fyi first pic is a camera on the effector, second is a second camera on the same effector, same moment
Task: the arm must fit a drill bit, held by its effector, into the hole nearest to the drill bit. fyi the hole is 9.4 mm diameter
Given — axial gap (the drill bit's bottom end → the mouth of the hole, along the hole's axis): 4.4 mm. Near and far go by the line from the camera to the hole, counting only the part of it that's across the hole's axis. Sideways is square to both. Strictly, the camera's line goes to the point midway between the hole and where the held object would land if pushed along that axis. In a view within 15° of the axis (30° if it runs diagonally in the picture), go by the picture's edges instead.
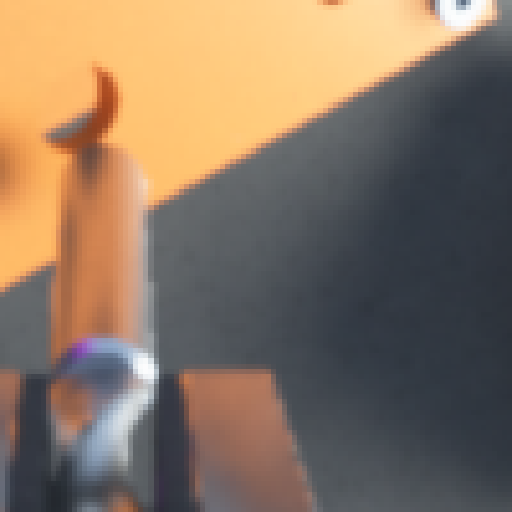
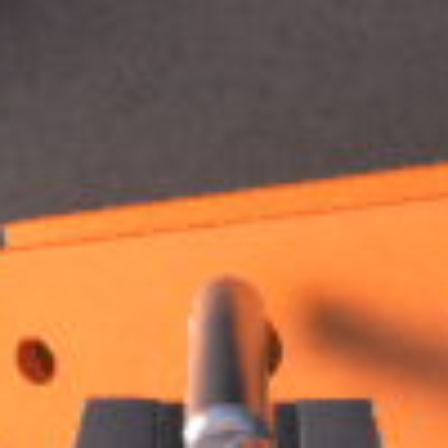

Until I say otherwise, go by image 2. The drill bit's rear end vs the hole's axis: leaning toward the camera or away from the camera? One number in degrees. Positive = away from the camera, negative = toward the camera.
-27

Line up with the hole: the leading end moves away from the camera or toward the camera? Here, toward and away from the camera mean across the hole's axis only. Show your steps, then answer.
Image 2: leading end at (228, 308), hole at (247, 345)
Image 1: leading end at (102, 179), hole at (79, 109)
Let g be the gap along the axis, d the offset away from image 2's camera, and s the offset downward in image 2
s ≈ -4.9 mm
In image 2 it looks -0.1 mm out along the axis: 0.6 g + 0.8 d + 0.02 s = -0.1
In image 1 it looks 4.7 mm across the axis (down is positive): -0.95 d - 0.31 s = 4.7
Solving: g = 4.5 mm, d = -3.3 mm
Answer: Away

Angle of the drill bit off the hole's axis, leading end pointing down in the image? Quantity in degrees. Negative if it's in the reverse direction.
-17

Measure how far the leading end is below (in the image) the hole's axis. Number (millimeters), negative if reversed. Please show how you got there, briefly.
Leading end at (228, 308), hole at (247, 345)
Gap along the axis ≈ 4.4 mm
Pushed straight in, it lands at (248, 298)
Its miss has a component of 41.6 px up in the image
Scale that way ≈ 8.53 px/mm
Offset = 41.6 / 8.53 = 4.9 mm
Answer: -4.9
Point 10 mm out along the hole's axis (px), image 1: (134, 143)
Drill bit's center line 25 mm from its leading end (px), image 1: (102, 297)
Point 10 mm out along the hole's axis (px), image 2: (201, 370)
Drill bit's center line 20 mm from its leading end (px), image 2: (228, 370)
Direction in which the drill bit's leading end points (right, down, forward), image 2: [0.00, -0.35, 0.94]
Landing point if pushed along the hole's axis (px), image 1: (78, 164)

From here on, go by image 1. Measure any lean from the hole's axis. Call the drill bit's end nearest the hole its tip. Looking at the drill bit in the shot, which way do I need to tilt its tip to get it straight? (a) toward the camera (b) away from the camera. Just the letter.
a

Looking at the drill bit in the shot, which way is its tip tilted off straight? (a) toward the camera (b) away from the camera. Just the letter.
b

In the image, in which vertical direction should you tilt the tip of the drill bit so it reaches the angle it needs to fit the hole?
Down
